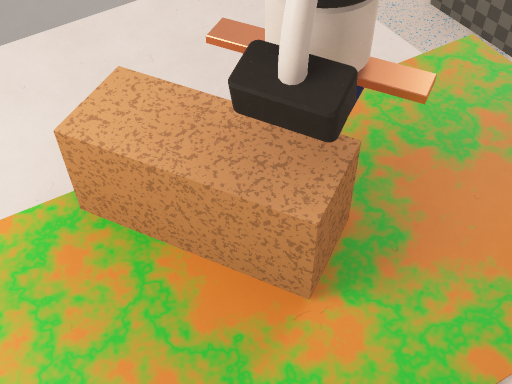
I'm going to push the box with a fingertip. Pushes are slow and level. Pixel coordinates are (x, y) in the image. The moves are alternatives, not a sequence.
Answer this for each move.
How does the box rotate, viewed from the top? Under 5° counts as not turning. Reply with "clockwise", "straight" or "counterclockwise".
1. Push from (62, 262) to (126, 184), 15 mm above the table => clockwise
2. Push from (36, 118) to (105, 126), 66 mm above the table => straight
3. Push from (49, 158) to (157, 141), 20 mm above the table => clockwise
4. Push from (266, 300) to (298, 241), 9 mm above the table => counterclockwise
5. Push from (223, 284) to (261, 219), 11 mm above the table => counterclockwise
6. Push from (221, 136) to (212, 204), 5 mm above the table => straight
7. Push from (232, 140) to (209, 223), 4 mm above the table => straight
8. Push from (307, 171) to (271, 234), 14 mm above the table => clockwise
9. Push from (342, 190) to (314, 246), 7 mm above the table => clockwise
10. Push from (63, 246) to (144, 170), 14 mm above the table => clockwise
